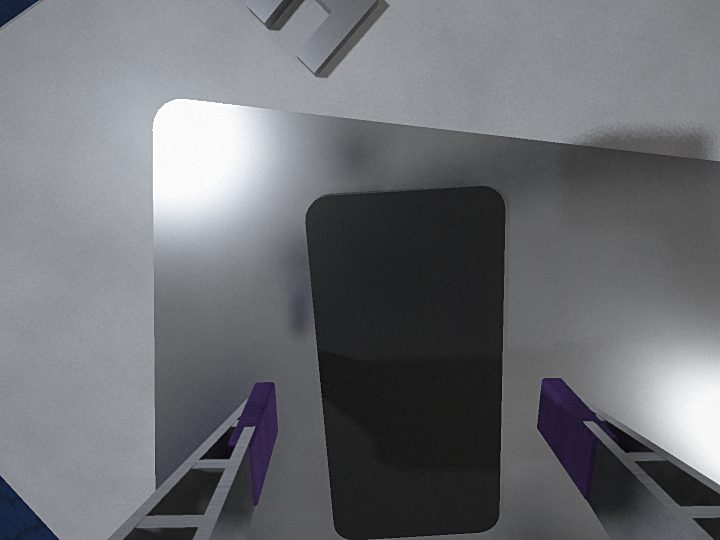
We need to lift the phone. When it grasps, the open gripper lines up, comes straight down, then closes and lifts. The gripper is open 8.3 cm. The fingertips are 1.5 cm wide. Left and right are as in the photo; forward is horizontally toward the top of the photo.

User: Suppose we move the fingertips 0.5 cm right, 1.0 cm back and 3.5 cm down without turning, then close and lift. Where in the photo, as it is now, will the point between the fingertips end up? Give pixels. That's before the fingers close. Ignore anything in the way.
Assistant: (410, 379)

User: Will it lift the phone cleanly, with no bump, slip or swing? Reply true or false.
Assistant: true
